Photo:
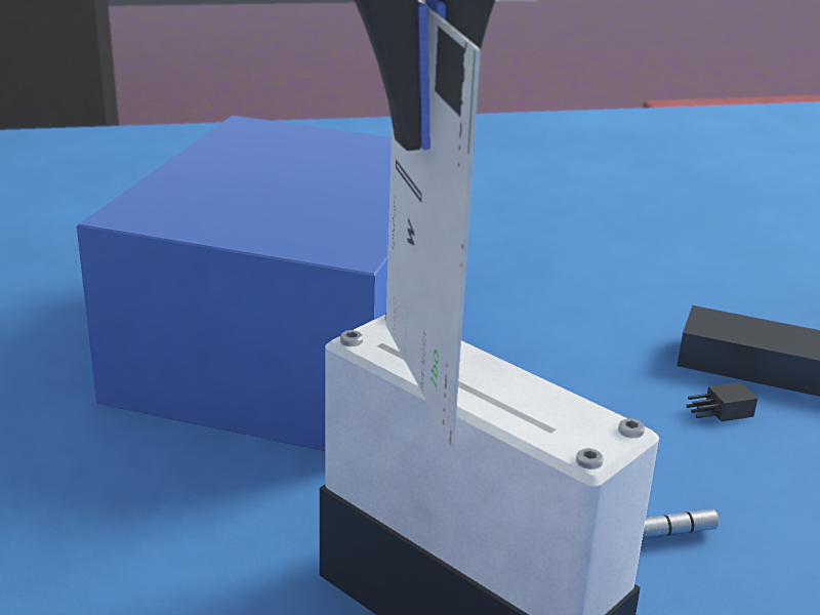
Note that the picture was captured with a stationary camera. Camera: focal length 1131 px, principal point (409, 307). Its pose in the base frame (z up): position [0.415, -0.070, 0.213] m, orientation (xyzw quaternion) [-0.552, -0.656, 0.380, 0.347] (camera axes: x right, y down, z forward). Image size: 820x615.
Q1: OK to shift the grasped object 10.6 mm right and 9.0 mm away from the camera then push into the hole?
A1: Not yet. Roll the grasped object 32 degrees counterclockwise, as seen from its upper end. Then make that move, and push it straight in.
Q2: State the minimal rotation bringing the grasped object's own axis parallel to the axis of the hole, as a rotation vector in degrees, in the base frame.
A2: [0, 0, 0]
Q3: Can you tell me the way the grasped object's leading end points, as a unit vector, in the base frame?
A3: [0.00, 0.00, -1.00]
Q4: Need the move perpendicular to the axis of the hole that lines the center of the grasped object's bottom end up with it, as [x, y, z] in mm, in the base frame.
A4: [-10.0, 9.7, 0.0]
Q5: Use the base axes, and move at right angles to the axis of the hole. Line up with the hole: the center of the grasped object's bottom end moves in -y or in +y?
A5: +y
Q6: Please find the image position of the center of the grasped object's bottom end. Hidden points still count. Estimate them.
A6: (417, 381)
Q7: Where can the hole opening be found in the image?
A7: (461, 385)
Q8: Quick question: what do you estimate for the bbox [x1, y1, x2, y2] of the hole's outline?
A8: [376, 343, 556, 433]
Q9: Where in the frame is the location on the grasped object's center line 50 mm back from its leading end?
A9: (426, 181)
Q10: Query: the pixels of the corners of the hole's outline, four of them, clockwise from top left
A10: (376, 346), (382, 343), (556, 429), (550, 433)
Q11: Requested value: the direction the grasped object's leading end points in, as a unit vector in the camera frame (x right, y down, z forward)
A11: [-0.04, 0.88, 0.47]
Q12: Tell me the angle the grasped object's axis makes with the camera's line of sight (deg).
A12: 58 degrees
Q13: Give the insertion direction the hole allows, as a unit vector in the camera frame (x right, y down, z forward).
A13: [-0.04, 0.88, 0.47]
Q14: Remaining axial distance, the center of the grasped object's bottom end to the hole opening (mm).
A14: 6.1 mm
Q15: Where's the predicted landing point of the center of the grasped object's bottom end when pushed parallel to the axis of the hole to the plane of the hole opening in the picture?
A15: (416, 403)
